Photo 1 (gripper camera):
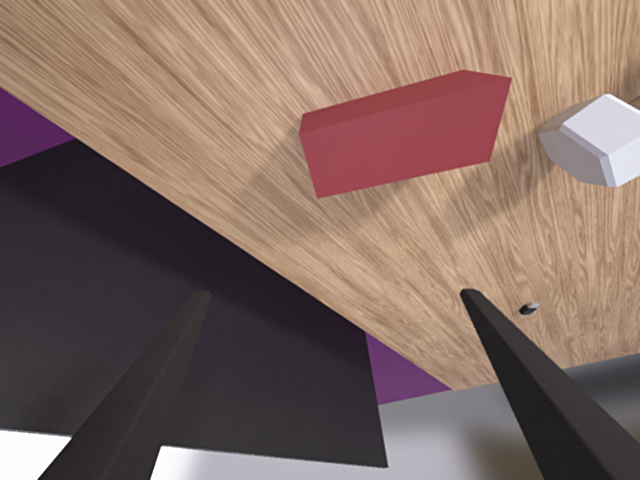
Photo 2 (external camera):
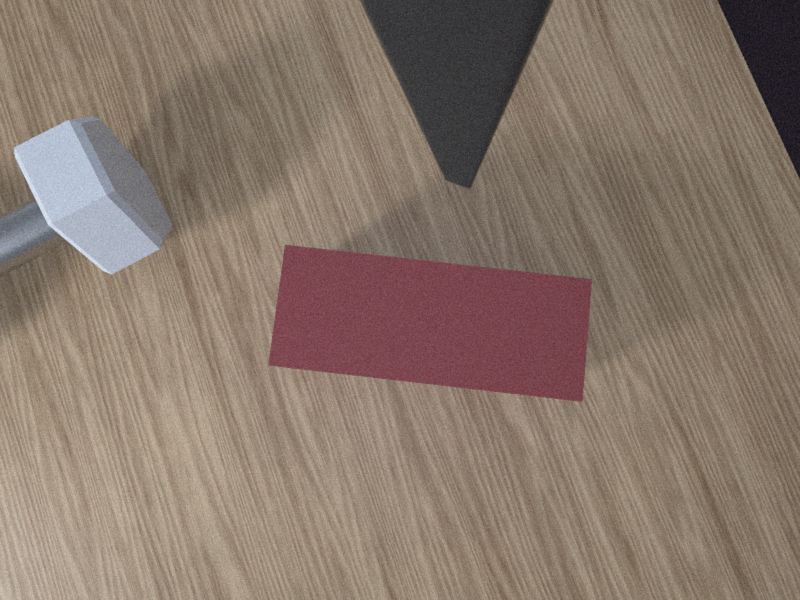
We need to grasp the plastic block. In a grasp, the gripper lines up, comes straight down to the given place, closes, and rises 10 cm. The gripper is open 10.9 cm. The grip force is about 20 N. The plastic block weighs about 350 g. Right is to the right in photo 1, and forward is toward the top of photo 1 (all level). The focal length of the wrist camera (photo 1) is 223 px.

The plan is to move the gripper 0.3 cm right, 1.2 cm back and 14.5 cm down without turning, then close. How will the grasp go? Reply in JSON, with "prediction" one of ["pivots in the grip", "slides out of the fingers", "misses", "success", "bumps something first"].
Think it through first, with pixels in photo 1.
Open fingertips: (271, 174) and (384, 173)
Their height above the table: 1.5 cm
Way in: clear.
The fingers overlap it by 4.3 cm from their tips.
They meet a corner or a slope.
That's too steep for friction to hold.
Answer: {"prediction": "slides out of the fingers"}
